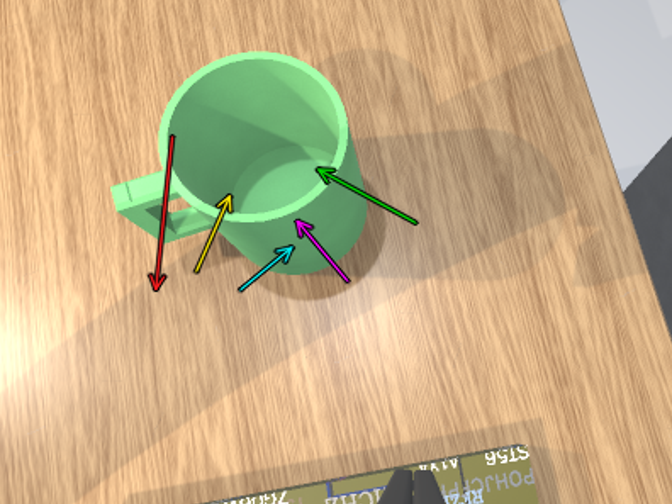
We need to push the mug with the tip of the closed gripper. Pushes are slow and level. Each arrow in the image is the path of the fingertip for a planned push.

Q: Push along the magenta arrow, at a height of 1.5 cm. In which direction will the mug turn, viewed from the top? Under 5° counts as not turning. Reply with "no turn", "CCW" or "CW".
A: no turn
